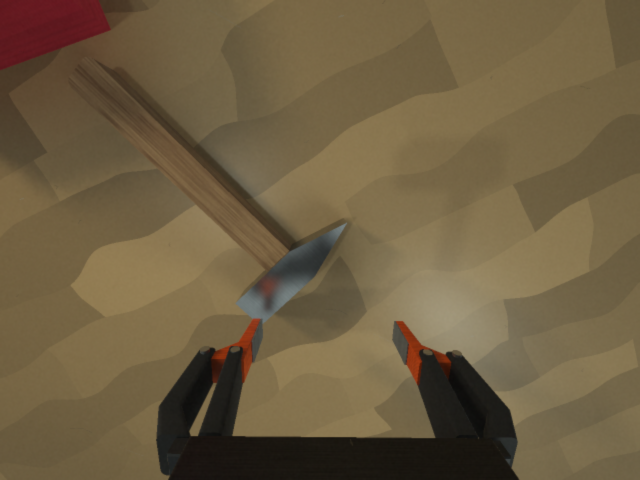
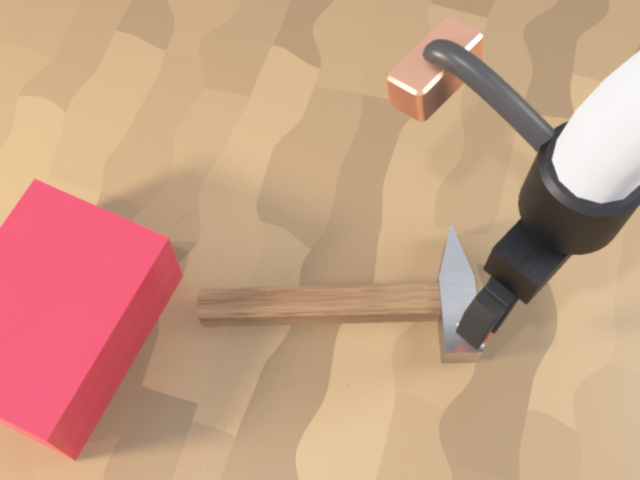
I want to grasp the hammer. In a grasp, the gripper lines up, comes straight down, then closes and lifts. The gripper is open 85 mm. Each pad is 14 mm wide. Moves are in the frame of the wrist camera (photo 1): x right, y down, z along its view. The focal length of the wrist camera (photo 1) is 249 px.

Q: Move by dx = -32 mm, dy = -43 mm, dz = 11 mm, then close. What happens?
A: It's held firmly, and lifts cleanly.

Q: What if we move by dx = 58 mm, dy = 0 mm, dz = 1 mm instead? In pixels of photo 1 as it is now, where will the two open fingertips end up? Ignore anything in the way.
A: (352, 327) and (481, 329)
